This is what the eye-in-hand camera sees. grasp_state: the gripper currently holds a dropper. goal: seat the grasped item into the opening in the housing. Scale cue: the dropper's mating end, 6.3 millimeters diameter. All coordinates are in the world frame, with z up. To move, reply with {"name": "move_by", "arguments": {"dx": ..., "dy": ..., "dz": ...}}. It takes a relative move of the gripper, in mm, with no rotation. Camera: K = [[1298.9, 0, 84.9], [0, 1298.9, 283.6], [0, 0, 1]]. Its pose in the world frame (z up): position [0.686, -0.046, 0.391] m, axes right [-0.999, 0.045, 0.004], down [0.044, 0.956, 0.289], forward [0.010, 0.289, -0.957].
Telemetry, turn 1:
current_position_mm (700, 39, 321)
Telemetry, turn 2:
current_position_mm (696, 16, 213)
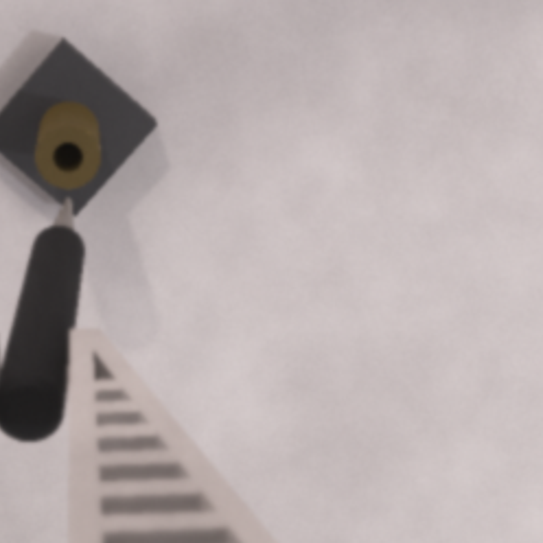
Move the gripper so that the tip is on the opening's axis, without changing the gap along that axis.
{"name": "move_by", "arguments": {"dx": 0, "dy": -1, "dz": 0}}

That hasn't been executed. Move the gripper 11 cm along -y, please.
{"name": "move_by", "arguments": {"dx": 0, "dy": -110, "dz": 0}}

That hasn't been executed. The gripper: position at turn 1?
(700, 39, 321)
